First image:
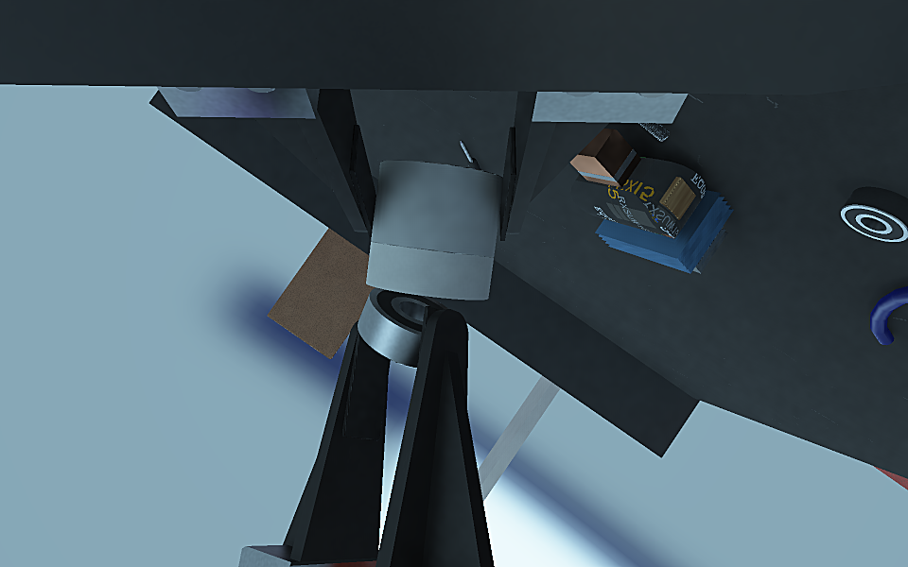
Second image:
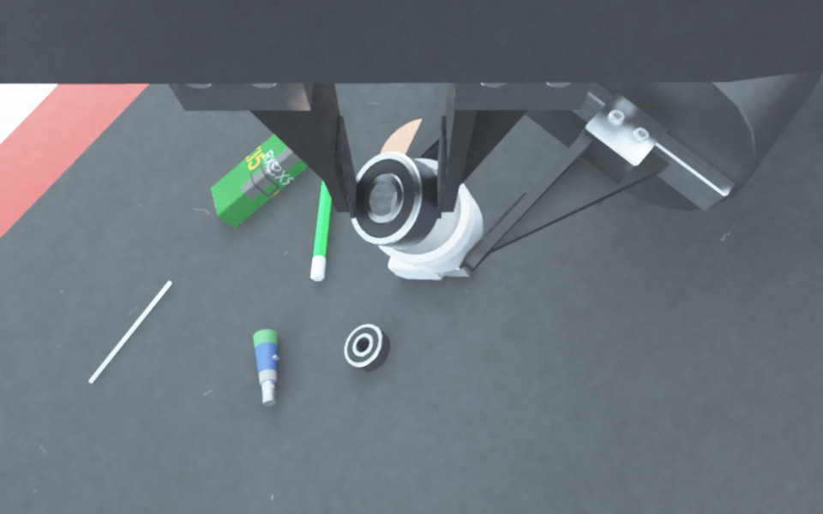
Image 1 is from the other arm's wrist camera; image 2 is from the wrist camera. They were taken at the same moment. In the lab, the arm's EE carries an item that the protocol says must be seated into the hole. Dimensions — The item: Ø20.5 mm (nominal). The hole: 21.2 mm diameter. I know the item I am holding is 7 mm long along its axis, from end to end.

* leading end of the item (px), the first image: (417, 311)
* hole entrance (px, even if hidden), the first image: (427, 290)
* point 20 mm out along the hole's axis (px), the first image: (415, 386)
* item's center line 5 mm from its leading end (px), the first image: (408, 331)
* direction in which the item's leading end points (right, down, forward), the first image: [0.39, -0.86, -0.33]
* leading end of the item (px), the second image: (404, 204)
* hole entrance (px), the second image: (416, 210)
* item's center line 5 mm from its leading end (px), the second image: (389, 200)
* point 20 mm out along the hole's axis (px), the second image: (391, 188)
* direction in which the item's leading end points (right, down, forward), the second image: [0.61, 0.10, 0.79]
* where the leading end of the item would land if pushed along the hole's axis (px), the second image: (409, 208)
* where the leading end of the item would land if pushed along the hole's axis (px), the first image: (419, 288)
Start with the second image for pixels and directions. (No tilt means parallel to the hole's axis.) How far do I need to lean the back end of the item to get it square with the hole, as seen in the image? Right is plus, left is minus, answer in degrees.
22°
